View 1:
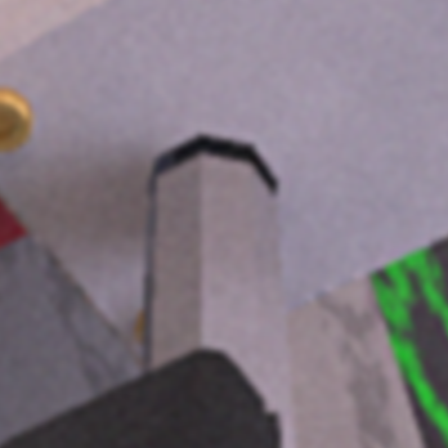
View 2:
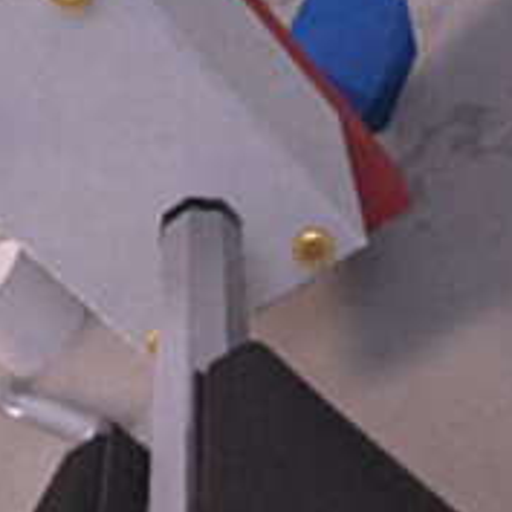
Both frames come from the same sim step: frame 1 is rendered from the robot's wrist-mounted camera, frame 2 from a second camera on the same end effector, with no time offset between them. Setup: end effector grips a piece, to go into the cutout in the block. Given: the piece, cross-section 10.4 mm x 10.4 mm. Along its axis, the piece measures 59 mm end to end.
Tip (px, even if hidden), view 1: (211, 205)
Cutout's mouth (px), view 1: (211, 191)
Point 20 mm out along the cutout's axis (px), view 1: (212, 334)
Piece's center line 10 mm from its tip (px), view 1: (212, 275)
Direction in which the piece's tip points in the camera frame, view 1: [0.00, -0.60, 0.80]
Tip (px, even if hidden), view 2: (201, 241)
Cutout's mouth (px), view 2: (201, 232)
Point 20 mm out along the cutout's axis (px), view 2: (200, 326)
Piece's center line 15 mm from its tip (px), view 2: (201, 311)
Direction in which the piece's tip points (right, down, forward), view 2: [0.00, -0.60, 0.80]
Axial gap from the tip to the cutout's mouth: 2 mm
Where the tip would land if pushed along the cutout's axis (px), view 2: (201, 232)
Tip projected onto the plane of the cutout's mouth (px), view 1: (211, 191)

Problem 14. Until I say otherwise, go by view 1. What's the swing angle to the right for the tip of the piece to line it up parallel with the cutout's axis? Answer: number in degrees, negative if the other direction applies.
0
